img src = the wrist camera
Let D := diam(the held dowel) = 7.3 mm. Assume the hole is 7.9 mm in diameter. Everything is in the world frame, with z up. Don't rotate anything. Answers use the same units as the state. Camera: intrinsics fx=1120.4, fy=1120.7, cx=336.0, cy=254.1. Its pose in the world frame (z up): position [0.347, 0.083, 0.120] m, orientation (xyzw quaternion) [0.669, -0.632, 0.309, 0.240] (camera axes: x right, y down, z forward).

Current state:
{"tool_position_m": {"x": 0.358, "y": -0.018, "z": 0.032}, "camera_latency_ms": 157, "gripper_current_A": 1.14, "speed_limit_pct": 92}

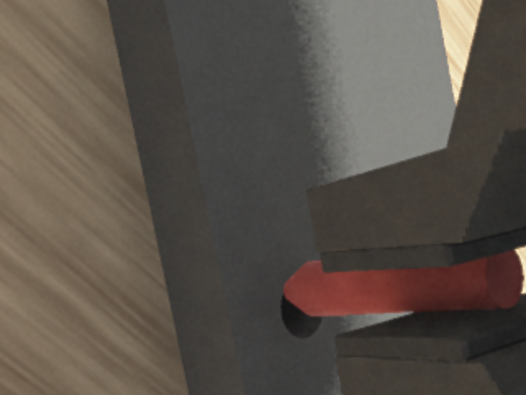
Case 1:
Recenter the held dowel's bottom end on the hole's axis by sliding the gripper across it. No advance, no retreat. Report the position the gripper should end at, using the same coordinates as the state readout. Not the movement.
{"x": 0.356, "y": -0.020, "z": 0.032}
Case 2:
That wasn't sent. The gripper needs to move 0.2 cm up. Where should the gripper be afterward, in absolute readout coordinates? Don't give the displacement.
{"x": 0.358, "y": -0.018, "z": 0.034}
